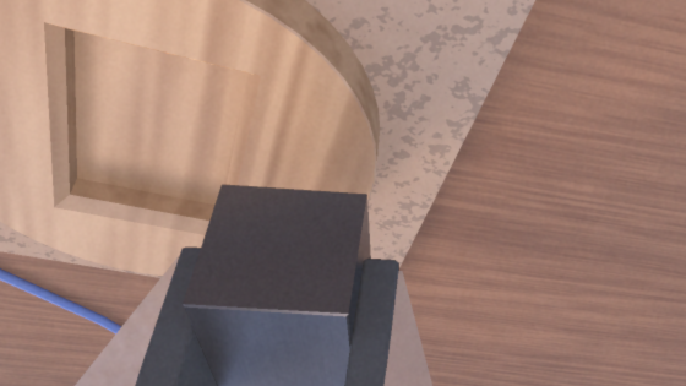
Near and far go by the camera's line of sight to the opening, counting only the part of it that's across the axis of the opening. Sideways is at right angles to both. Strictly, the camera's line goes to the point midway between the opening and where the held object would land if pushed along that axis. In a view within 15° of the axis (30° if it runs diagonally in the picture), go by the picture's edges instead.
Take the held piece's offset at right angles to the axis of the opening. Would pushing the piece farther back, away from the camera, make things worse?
Yes
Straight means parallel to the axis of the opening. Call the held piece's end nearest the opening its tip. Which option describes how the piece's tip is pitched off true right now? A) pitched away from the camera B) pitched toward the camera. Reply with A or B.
B
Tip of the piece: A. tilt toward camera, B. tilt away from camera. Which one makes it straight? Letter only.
B
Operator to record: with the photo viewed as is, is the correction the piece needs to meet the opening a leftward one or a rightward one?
Leftward
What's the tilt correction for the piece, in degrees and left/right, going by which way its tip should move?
2° left
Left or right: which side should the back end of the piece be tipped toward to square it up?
Right
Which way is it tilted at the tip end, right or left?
right
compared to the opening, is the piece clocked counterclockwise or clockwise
counterclockwise
